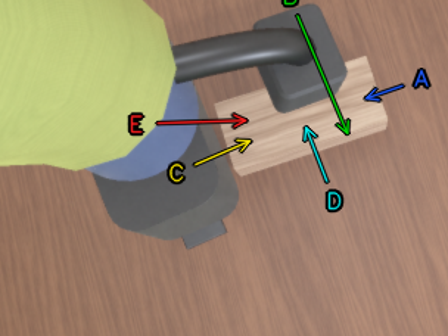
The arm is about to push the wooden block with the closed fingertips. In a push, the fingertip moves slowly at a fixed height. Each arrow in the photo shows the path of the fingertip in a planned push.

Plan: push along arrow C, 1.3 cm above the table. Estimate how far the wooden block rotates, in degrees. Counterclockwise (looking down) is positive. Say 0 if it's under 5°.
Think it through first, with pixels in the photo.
The push goes from (195, 164) to (249, 141).
In the photo, it goes mostly right.
The center of mass is at (302, 117).
The push's line passes through the center of mass.
Pushing right, through the center of mass, slides it with almost no turn.
Answer: 0
